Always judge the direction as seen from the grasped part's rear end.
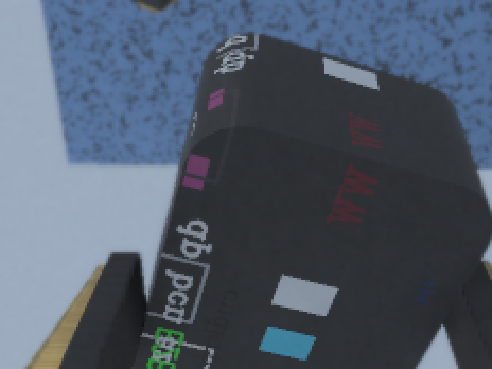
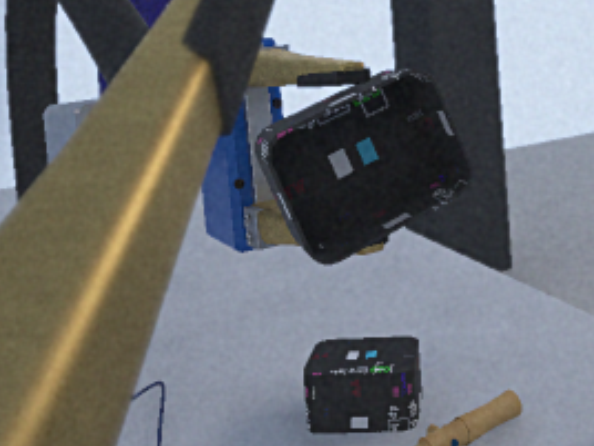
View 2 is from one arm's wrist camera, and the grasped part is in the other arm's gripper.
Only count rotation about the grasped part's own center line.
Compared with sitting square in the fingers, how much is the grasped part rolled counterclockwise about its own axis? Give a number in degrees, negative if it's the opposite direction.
-18.0
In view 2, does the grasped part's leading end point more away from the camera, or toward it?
toward
